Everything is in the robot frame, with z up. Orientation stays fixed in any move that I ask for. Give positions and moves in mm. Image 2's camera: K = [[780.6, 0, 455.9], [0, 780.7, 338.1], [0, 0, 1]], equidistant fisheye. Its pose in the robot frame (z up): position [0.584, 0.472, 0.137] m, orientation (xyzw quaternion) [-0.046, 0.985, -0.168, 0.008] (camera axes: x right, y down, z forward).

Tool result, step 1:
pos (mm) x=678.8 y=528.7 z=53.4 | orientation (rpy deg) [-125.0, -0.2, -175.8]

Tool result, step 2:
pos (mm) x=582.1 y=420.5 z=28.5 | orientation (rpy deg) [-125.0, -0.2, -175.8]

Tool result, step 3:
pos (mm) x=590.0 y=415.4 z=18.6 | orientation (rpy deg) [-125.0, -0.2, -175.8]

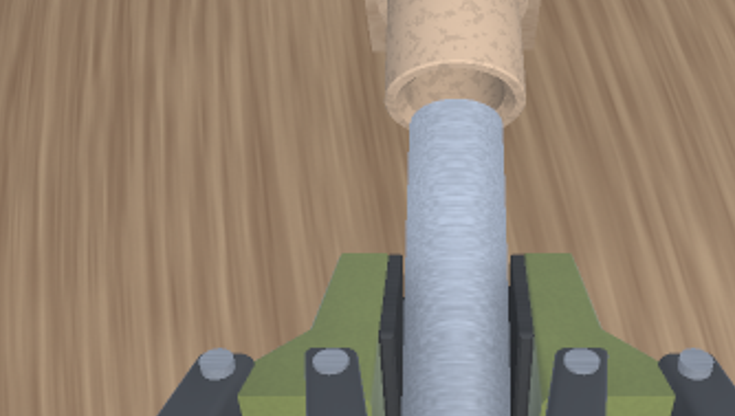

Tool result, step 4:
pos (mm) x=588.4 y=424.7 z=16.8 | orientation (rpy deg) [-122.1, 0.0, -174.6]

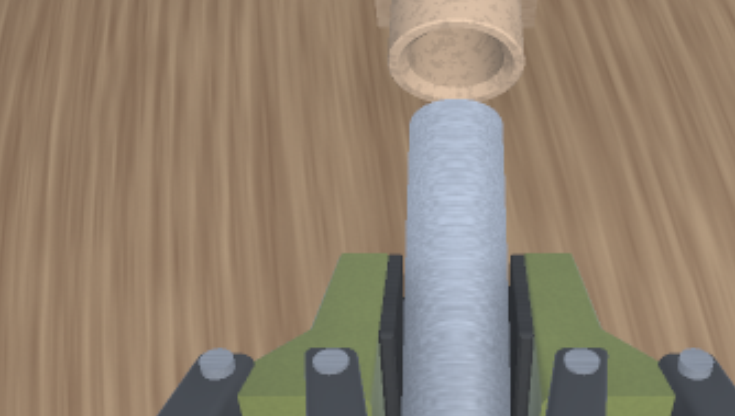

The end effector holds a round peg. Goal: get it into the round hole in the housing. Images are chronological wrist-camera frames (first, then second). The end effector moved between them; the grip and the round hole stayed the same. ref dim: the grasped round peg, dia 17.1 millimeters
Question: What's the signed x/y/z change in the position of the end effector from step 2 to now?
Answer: x=6.3 y=4.2 z=-11.7
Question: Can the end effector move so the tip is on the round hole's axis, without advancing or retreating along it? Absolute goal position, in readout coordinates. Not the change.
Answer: x=588.4 y=424.7 z=16.7
